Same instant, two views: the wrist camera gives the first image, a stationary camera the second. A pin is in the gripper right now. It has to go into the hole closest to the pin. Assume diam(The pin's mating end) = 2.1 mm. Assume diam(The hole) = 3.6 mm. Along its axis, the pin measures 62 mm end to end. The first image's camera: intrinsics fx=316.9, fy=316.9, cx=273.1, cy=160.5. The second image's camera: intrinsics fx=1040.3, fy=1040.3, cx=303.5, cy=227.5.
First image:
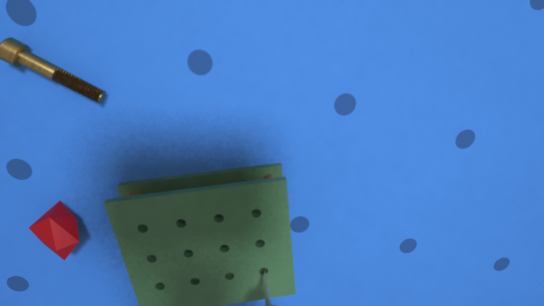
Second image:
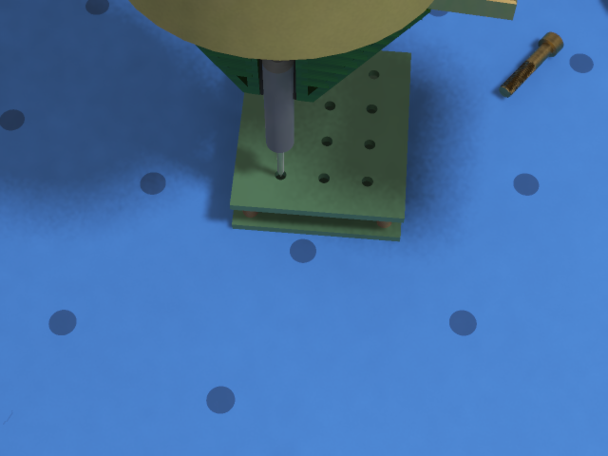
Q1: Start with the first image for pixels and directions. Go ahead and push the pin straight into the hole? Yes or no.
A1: Yes. It's lined up and straight, so slide it straight in.
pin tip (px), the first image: (264, 271)
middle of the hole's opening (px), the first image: (263, 271)
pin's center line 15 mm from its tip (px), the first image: (268, 300)
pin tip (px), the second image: (280, 175)
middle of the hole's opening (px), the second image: (280, 174)
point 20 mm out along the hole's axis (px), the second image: (280, 140)
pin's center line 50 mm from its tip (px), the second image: (278, 82)
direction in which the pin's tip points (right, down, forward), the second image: [-0.01, 0.46, 0.89]
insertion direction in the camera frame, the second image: [-0.01, 0.46, 0.89]
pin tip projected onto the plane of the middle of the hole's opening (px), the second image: (280, 176)
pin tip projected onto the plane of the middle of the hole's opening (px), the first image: (264, 270)

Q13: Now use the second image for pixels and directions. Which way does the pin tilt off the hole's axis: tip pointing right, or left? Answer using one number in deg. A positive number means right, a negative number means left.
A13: 0

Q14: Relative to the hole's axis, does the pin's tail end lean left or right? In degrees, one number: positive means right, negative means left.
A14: 0
